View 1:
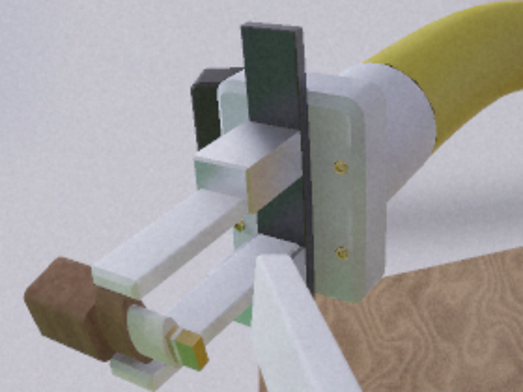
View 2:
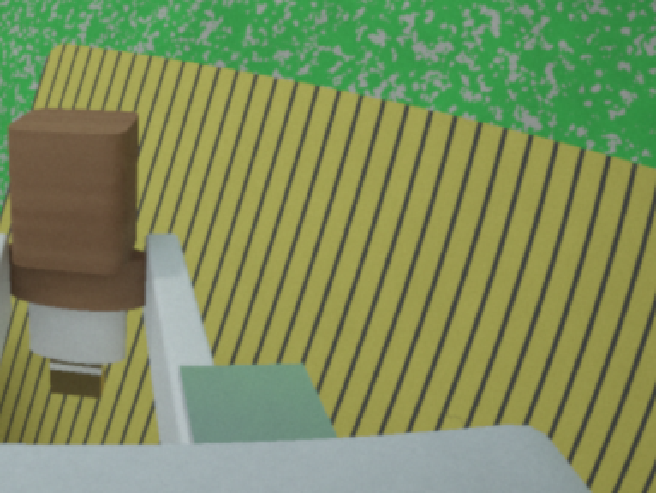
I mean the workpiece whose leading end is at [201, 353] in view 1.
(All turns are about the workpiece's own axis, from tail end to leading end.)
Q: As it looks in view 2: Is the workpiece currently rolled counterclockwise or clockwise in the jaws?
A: Clockwise
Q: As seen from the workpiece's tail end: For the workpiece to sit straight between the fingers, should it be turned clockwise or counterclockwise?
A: Counterclockwise
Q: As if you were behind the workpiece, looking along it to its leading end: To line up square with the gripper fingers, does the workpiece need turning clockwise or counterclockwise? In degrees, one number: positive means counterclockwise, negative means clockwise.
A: 13
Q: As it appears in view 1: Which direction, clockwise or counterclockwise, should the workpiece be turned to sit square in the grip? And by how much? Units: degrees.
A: Clockwise, 13 degrees
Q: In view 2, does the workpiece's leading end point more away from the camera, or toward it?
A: Away
